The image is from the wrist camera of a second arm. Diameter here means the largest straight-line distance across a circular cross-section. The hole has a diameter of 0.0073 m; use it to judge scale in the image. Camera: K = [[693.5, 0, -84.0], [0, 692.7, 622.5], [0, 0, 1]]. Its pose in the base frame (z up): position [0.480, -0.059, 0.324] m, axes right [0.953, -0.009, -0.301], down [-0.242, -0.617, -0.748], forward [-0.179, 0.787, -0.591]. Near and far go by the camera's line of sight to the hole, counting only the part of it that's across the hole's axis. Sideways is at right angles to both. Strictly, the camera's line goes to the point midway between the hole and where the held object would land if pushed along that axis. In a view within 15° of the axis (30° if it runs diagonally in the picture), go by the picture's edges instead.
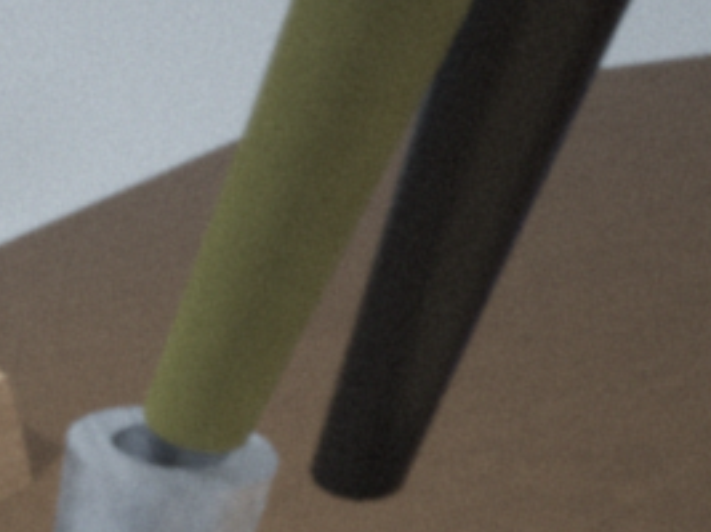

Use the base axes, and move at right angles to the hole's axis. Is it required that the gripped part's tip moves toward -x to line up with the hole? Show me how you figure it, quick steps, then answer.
Move to the right ≈ -1.2 mm, along [0.88, -0.38, -0.28]
Move away from the viewer ≈ 1.2 mm, along [0.36, 0.92, -0.11]
x: -1.2 × 0.88 + 1.2 × 0.36 = -0.6 mm
So: yes

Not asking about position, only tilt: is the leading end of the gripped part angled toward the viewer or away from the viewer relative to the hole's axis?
away

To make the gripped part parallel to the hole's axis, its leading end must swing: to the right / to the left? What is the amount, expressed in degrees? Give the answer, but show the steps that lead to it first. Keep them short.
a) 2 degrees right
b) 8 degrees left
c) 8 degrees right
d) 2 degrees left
Leading end at (195, 422)
10 mm back along its center line: (272, 244)
If it were straight, that would be at (244, 234)
The difference has a component of 29.4 px to the right
At about 21.27 px/mm, that's 29.4 / 21.27 = 1.4 mm
Its rear end leans asin(1.4 / 10) = 8° that way, so its leading end points to the left
So: c

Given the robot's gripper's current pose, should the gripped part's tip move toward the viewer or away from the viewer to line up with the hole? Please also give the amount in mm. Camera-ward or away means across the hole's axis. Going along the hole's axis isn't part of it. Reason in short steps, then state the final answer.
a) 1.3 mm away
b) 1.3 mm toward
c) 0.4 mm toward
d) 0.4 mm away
Leading end at (195, 422), hole at (169, 444)
Gap along the axis ≈ 2.1 mm
Pushed straight in, it lands at (187, 455)
Its miss has a component of 8.0 px toward the viewer
Scale that way ≈ 6.37 px/mm
Offset = 8.0 / 6.37 = 1.3 mm
So: a

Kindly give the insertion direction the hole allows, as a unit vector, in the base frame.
[-0.30, 0.00, -0.95]

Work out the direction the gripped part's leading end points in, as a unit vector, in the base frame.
[-0.37, 0.17, -0.91]

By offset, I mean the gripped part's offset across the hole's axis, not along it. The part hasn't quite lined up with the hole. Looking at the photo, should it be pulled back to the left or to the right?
It should be pulled back to the left.
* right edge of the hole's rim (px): (229, 453)
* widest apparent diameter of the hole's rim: 119 px
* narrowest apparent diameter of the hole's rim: 45 px
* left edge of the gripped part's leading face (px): (143, 408)
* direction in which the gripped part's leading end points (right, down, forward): [-0.08, 0.67, 0.74]
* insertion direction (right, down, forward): [0.00, 0.79, 0.62]
